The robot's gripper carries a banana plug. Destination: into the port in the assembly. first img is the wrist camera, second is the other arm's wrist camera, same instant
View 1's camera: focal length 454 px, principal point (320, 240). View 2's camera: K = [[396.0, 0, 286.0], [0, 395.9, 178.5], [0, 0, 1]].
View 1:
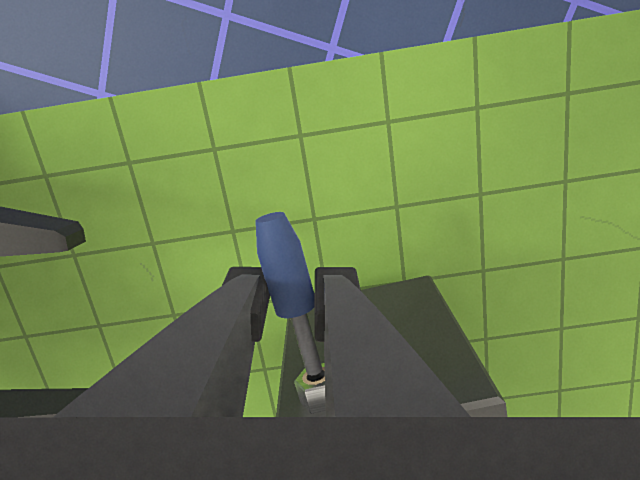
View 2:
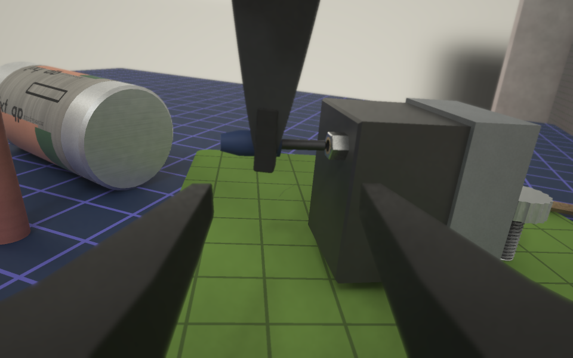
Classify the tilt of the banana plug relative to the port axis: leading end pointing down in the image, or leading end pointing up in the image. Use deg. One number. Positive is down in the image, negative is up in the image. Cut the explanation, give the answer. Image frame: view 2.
0
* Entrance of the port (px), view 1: (316, 375)
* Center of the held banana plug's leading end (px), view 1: (315, 372)
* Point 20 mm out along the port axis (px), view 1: (295, 303)
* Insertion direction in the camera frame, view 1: [0.23, 0.92, 0.32]
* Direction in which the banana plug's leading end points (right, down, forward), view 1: [0.24, 0.92, 0.32]
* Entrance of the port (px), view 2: (327, 145)
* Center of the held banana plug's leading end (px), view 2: (325, 145)
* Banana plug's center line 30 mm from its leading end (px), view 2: (247, 143)
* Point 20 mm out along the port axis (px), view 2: (276, 143)
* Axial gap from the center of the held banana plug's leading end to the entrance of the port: 1.1 mm
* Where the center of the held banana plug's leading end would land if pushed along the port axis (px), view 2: (327, 145)
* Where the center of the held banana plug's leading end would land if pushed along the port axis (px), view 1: (316, 375)
